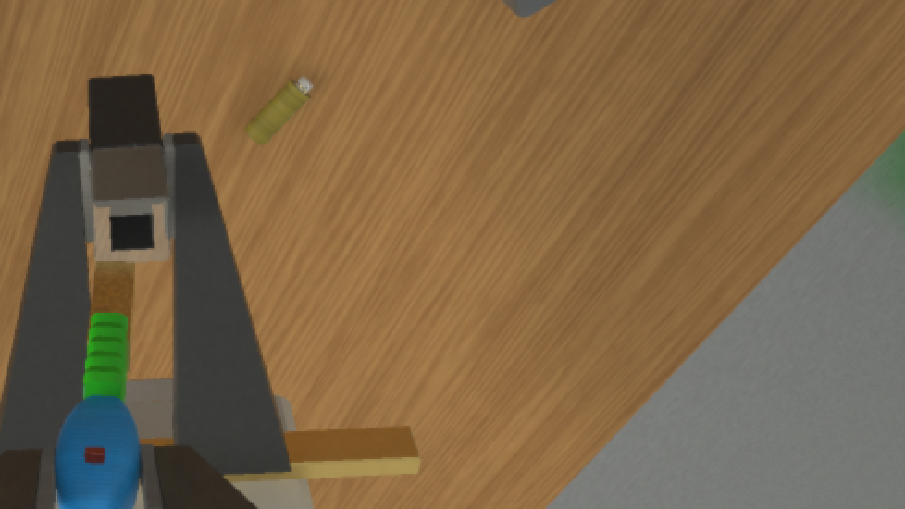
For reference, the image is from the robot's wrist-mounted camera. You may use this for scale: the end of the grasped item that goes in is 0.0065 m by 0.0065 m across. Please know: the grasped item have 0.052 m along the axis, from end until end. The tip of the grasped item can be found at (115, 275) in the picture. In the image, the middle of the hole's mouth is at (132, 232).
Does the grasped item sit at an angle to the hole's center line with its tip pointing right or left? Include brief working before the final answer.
Tip at (115, 275)
30 mm back along its center line: (103, 406)
If it were straight, that would be at (123, 403)
The difference has a component of 20.0 px left
At about 6.86 px/mm, that's 20.0 / 6.86 = 2.9 mm
Its tail end leans asin(2.9 / 30) = 6° that way, so its tip points right
Answer: right
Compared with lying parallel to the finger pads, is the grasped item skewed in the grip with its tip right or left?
right
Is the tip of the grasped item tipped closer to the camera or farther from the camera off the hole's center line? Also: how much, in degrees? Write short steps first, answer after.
If it were straight, the grasped item would be seen about 38° from end-on
It's seen about 40° from end-on
Its tail end leans 40 - 38 = 2° farther from the camera, so its tip points closer to the camera
Answer: closer, 2°
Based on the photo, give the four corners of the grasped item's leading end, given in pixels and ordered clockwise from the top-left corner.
(96, 259), (135, 260), (135, 290), (97, 289)
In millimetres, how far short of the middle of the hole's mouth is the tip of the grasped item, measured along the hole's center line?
11.0 mm
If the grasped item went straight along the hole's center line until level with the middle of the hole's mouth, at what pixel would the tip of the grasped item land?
(113, 236)
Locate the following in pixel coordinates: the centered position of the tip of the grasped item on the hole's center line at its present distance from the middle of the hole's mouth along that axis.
(135, 271)
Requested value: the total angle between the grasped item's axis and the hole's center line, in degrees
6°
